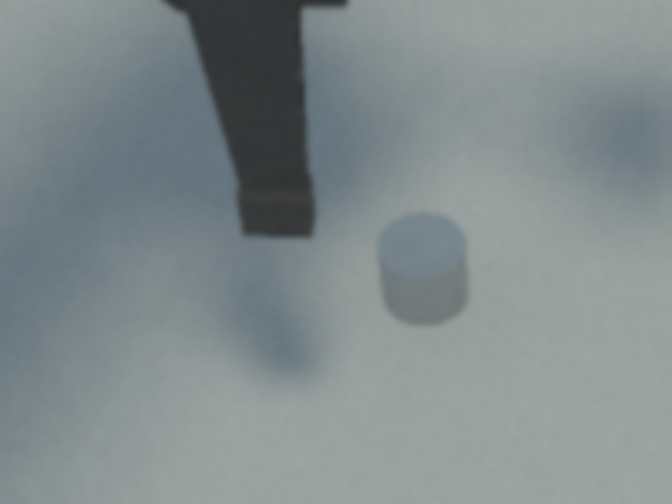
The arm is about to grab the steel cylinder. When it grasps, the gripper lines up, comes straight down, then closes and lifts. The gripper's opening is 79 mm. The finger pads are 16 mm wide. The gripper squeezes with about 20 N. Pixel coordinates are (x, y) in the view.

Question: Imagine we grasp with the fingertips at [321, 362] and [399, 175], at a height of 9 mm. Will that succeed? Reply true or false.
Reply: false
